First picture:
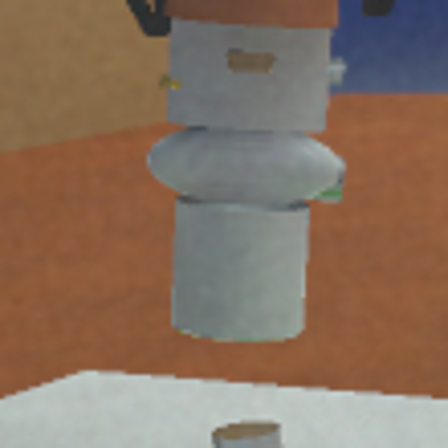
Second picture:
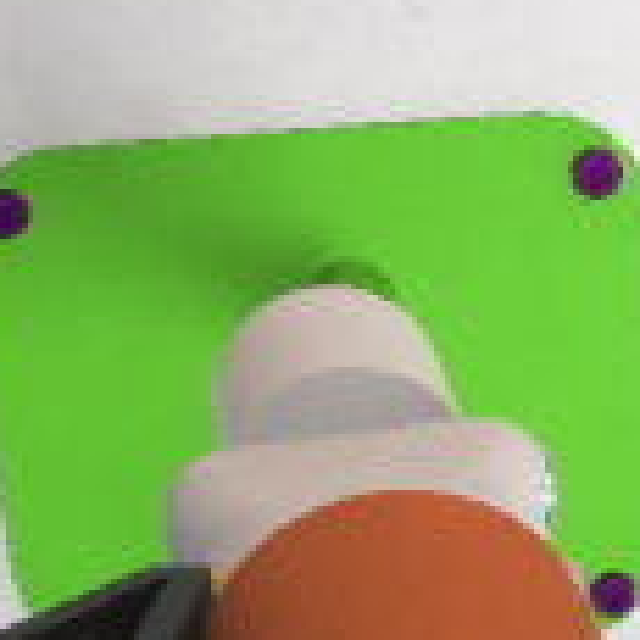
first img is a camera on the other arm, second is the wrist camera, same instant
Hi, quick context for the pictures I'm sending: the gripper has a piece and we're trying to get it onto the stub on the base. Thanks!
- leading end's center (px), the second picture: (326, 393)
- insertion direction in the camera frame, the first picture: [0.09, 0.96, 0.28]
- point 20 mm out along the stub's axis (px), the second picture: (324, 510)
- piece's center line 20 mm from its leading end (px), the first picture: (244, 170)
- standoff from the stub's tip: 12.1 mm
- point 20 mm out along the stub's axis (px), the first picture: (228, 274)
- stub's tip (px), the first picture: (245, 430)
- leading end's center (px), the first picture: (236, 327)
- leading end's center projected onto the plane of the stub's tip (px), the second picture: (335, 335)
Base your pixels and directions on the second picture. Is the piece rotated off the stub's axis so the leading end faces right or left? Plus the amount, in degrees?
9° left
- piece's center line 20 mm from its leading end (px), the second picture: (357, 514)
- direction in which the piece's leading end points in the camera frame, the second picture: [-0.15, -0.27, 0.95]
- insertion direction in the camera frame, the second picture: [0.00, -0.27, 0.96]
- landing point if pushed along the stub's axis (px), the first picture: (246, 419)
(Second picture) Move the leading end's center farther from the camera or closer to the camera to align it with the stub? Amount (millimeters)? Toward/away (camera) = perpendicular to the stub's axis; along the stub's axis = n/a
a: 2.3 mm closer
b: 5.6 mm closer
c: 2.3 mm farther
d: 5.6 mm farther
d
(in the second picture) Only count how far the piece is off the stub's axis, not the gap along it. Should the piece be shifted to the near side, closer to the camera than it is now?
No
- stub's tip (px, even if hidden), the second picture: (338, 401)
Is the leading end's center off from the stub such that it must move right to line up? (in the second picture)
yes
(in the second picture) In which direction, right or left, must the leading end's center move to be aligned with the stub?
right
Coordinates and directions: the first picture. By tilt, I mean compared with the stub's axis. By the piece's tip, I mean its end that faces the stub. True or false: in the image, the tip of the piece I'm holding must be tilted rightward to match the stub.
True
